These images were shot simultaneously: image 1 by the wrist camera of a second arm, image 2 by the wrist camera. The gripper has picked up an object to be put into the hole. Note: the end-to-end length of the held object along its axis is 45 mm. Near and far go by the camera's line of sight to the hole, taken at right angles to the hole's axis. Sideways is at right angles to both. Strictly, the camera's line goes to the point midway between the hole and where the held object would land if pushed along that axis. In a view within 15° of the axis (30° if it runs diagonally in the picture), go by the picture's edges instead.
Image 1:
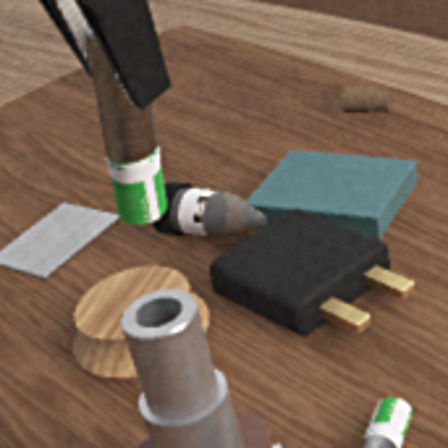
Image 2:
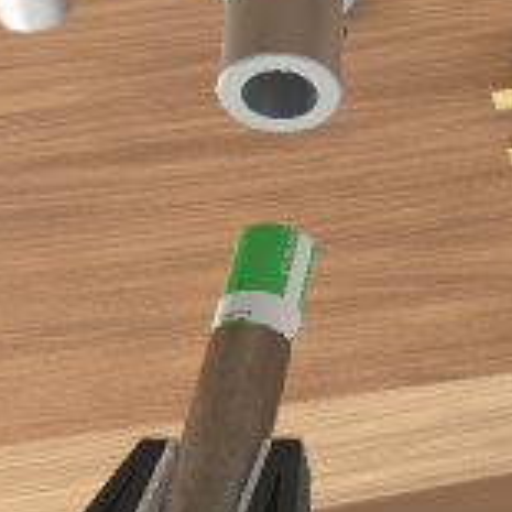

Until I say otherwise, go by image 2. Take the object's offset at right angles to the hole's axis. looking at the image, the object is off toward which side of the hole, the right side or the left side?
the right side
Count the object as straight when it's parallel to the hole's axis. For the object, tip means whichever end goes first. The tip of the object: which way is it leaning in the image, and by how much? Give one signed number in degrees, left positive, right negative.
-9°
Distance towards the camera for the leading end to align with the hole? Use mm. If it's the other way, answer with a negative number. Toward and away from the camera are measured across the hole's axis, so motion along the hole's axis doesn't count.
2.8
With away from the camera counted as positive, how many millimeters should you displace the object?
-2.8 mm
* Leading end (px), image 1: (142, 210)
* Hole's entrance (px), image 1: (158, 312)
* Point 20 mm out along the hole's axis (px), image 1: (137, 237)
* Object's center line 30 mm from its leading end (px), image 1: (121, 88)
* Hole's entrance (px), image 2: (279, 95)
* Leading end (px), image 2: (277, 243)
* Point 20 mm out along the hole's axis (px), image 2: (272, 201)
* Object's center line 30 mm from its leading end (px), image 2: (224, 445)
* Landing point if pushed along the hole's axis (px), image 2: (287, 107)
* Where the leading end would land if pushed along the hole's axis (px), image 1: (168, 305)
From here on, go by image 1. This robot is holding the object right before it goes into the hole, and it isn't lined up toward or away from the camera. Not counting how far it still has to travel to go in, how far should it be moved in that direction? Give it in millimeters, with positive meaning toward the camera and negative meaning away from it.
+1.6 mm
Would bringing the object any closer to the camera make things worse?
No
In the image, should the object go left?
Yes
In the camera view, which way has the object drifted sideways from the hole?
To the right
